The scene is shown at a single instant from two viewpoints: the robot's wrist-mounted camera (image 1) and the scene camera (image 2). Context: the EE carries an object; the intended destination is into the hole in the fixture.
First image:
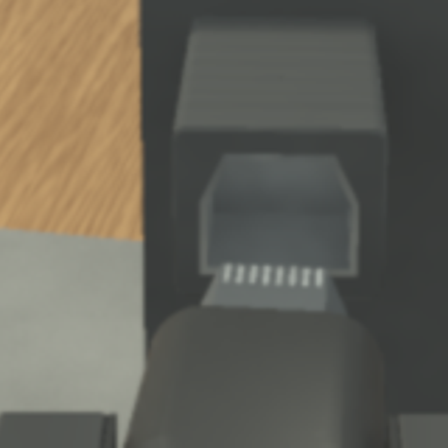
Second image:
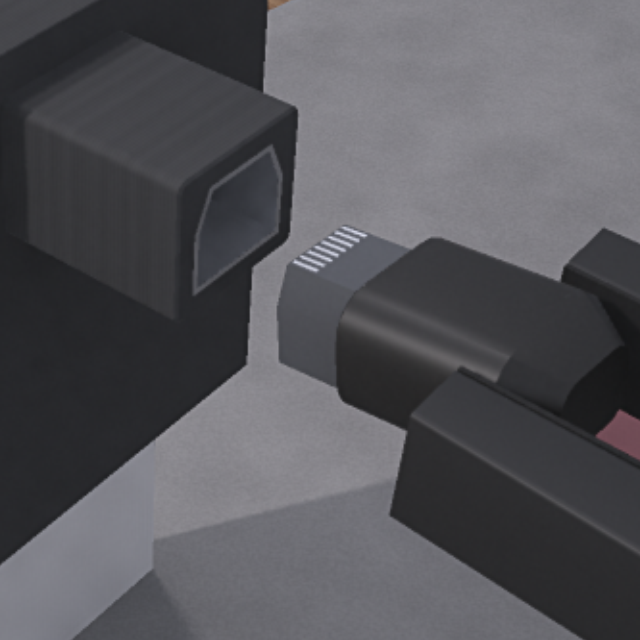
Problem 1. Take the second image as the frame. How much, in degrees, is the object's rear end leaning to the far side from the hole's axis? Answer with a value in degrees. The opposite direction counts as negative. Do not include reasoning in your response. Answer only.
-7
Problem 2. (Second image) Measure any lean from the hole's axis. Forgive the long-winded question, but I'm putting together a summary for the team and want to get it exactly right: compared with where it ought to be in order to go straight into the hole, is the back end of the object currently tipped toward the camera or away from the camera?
Toward
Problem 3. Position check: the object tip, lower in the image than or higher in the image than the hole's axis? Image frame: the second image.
Lower
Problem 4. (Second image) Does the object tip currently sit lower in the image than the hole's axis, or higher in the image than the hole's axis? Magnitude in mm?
4 mm lower
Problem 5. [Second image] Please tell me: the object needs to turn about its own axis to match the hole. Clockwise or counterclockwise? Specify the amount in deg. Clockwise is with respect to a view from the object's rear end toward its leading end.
0°
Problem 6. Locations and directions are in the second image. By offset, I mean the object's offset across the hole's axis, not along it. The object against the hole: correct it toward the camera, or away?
toward the camera
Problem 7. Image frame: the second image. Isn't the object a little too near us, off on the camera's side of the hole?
No
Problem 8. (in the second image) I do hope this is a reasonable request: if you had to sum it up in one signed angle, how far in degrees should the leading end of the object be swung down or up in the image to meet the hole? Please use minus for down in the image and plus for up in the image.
+3°
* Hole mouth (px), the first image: [279, 215]
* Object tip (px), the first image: [273, 324]
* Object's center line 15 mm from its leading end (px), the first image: [262, 409]
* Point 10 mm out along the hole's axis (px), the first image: [277, 269]
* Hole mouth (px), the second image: [238, 215]
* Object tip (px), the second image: [316, 288]
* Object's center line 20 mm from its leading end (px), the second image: [455, 345]
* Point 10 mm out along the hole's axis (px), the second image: [305, 247]
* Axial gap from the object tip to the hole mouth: 12 mm
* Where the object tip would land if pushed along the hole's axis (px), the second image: [235, 248]
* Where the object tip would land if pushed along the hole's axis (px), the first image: [275, 253]
